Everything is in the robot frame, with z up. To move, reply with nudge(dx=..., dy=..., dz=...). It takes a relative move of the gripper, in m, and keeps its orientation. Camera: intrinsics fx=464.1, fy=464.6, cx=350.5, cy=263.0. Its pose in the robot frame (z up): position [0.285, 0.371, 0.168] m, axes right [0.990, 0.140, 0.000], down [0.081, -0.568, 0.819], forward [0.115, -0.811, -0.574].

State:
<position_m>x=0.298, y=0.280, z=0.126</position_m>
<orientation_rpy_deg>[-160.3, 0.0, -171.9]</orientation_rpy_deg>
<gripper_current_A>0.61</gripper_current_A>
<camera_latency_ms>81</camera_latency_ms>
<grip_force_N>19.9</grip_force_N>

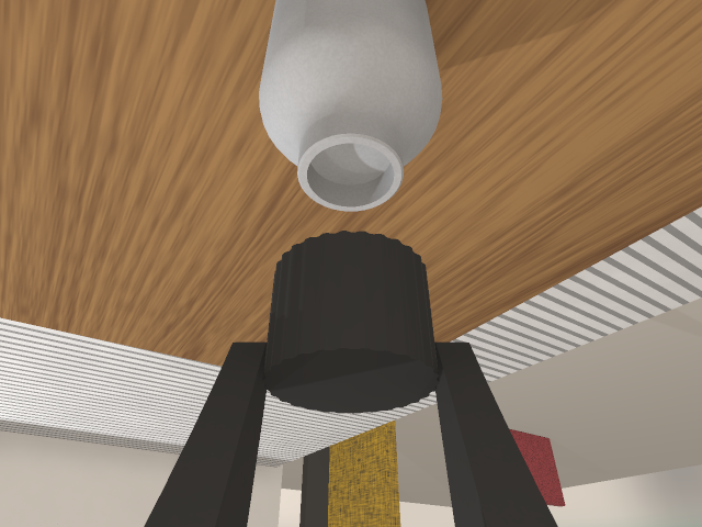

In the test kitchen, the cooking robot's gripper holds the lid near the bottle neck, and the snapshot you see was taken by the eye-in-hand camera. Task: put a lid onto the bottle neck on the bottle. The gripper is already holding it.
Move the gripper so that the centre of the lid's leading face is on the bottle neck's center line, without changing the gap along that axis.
nudge(dx=0.000, dy=0.000, dz=0.000)
